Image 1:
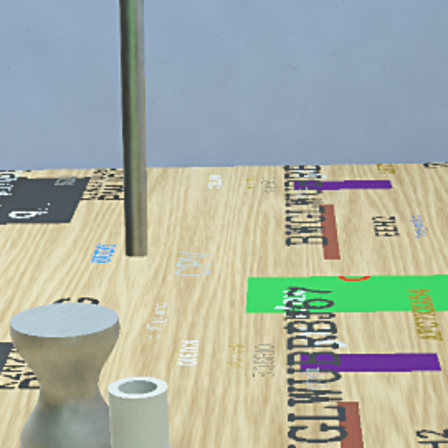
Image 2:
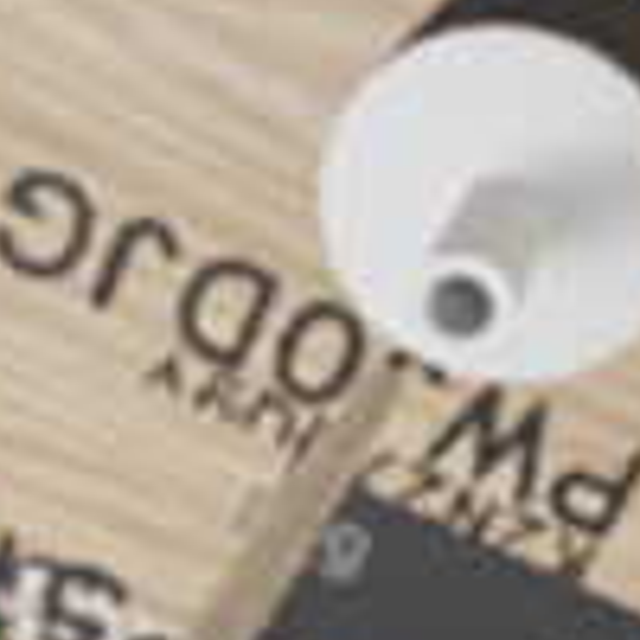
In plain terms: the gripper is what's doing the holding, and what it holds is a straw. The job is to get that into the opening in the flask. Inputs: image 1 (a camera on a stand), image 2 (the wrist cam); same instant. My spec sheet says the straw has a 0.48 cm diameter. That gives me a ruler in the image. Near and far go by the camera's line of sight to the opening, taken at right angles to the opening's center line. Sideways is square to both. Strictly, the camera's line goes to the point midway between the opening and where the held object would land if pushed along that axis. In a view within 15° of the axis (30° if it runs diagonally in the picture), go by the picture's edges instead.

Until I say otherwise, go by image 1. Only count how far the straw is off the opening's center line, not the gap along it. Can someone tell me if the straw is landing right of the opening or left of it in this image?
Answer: It's landing right of it.
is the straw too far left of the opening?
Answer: no
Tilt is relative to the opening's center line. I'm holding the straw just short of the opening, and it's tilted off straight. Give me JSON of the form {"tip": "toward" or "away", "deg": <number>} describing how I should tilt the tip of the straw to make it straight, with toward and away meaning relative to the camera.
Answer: {"tip": "away", "deg": 1.9}
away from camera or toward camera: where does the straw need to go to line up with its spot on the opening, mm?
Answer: toward camera, 3.4 mm
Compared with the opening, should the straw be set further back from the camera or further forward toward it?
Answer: Further forward
